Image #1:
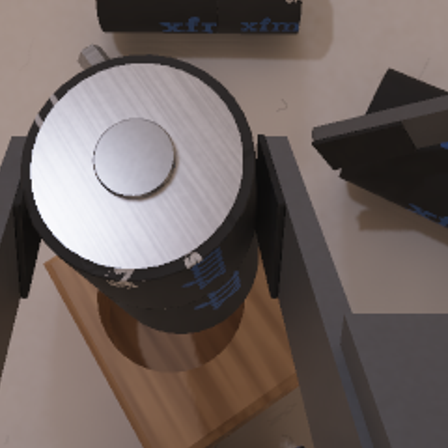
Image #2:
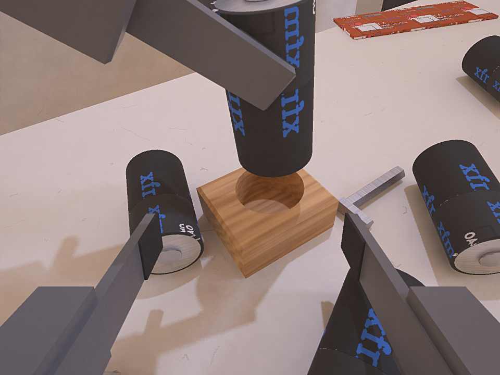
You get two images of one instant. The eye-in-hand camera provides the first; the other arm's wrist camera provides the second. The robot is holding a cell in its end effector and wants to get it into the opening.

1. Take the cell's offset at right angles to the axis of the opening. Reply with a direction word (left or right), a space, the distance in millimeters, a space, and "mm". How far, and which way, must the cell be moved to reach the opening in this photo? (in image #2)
left 3 mm
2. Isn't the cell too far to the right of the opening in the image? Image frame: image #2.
Yes
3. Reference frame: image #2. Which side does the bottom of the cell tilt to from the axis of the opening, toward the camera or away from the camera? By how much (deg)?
toward, 2°
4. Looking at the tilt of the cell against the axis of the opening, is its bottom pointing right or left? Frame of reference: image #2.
right
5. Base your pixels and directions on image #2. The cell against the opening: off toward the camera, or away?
toward the camera
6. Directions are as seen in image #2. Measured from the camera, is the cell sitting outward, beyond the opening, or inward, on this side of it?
Inward
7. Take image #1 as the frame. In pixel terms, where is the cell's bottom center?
(180, 252)
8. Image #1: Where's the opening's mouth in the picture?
(170, 293)
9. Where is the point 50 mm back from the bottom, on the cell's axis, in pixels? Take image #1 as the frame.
(146, 183)
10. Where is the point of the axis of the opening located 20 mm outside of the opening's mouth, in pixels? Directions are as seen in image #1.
(163, 273)
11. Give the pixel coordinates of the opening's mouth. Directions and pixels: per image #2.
(269, 186)
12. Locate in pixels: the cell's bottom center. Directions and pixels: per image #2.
(274, 153)
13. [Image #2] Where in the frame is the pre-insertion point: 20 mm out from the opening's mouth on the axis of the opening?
(268, 157)
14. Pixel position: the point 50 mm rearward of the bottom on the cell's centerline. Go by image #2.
(264, 34)
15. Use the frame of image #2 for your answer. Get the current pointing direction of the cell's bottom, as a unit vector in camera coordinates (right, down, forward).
[0.12, 0.71, 0.69]
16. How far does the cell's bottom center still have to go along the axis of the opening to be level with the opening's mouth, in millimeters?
26 mm
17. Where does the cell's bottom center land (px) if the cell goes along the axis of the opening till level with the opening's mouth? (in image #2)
(275, 192)
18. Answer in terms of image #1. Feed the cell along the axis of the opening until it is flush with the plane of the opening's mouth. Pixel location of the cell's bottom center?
(186, 281)
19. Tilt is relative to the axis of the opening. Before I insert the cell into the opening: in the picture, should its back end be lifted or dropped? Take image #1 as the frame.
Lifted
